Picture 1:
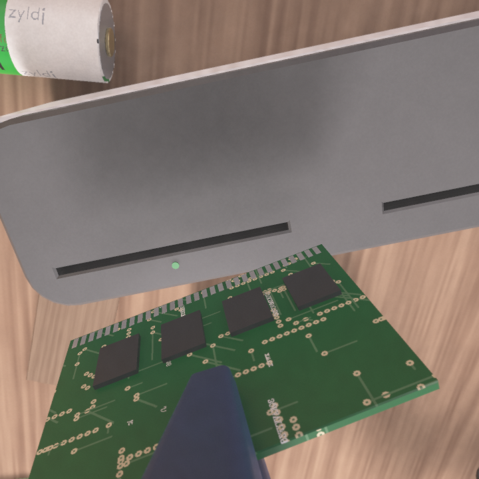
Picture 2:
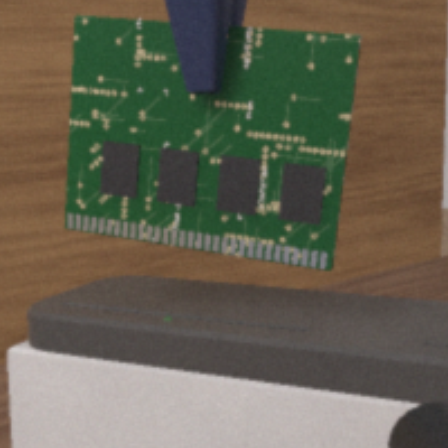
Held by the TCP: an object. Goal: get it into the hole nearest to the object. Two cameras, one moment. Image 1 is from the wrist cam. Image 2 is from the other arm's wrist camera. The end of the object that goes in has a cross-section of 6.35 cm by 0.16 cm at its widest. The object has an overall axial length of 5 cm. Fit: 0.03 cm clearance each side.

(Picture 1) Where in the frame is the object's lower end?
(198, 294)

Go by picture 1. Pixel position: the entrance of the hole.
(171, 250)

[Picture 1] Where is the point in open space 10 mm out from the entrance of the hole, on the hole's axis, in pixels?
(167, 266)

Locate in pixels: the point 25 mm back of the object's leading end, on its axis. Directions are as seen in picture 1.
(208, 359)

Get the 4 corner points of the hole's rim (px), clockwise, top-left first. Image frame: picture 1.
(56, 268), (286, 223), (287, 231), (59, 276)

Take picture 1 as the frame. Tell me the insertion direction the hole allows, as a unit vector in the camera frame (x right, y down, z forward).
[-0.04, -0.38, 0.93]

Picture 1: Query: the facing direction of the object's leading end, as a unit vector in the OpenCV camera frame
[-0.16, -0.38, 0.91]

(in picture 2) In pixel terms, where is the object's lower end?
(191, 248)

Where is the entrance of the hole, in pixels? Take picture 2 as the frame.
(177, 315)

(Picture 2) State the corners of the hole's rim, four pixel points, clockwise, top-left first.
(63, 304), (68, 302), (306, 328), (302, 330)

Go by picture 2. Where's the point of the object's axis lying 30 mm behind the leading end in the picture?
(203, 116)

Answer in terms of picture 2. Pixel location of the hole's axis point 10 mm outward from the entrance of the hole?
(176, 274)

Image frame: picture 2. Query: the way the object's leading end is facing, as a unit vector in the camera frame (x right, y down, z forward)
[-0.05, 0.96, 0.27]

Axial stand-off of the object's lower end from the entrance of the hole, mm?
17.5 mm

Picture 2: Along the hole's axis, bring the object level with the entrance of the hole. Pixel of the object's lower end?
(193, 323)

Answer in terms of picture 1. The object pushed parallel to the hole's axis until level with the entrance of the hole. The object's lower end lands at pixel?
(200, 262)

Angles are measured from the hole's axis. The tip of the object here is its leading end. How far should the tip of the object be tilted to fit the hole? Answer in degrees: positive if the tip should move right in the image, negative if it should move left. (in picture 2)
+5°

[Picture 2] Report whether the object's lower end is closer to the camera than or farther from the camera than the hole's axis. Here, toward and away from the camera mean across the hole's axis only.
closer

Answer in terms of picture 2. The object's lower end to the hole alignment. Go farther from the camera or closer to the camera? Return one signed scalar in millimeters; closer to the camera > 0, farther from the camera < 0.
-7.9

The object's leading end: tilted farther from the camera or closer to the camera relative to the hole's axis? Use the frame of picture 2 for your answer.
farther

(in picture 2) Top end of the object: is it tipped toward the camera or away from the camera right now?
toward

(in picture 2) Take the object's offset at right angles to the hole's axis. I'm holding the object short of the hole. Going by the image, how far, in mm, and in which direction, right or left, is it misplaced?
3.6 mm, right

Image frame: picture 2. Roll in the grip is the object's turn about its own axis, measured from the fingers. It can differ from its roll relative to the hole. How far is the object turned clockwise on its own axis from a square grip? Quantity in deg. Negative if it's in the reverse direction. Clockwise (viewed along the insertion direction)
0

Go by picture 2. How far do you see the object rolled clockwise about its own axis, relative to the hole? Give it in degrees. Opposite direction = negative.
-8

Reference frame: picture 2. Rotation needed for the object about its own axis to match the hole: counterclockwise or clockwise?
clockwise
